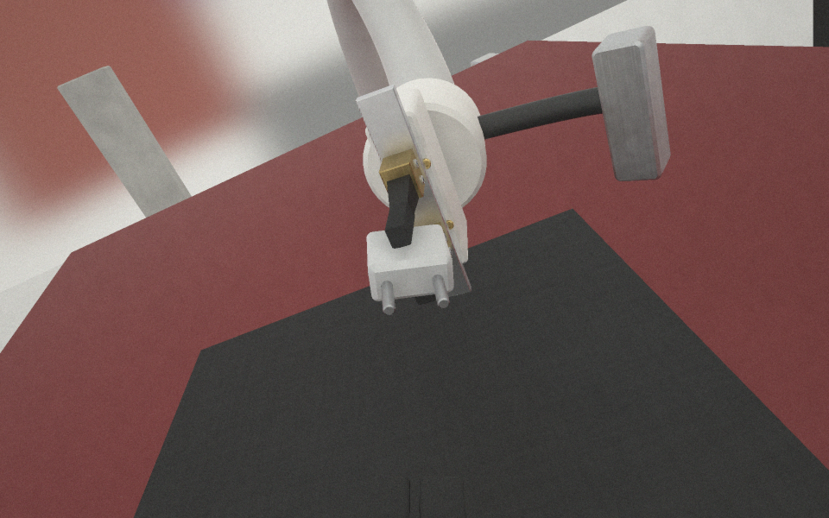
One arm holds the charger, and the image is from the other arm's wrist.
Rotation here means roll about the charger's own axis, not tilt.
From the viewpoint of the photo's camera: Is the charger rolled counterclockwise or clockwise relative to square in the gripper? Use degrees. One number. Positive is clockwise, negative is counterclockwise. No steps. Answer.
15
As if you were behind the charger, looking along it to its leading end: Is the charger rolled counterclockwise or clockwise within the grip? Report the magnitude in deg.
counterclockwise, 15 deg
